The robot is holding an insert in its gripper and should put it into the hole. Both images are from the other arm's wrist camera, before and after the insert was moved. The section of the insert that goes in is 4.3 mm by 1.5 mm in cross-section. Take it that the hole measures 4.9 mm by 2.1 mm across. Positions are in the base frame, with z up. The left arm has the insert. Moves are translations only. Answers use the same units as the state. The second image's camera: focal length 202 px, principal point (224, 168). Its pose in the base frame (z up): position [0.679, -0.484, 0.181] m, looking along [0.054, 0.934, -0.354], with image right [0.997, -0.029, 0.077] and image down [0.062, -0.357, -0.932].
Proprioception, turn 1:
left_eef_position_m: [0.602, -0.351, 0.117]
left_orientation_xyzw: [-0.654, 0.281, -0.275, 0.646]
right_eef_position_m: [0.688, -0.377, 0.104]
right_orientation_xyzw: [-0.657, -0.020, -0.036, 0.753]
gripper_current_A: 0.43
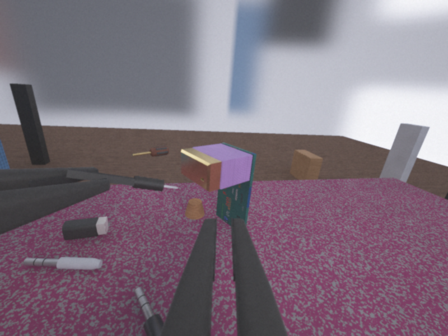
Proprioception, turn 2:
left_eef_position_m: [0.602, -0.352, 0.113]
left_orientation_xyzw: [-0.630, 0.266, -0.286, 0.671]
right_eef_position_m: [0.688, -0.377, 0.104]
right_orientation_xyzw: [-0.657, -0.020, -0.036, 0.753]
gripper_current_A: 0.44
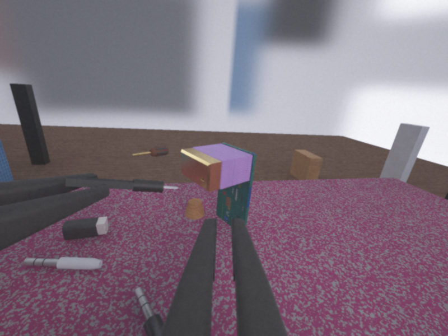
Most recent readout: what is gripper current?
0.44 A

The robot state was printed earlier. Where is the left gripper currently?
[0.602, -0.352, 0.113]
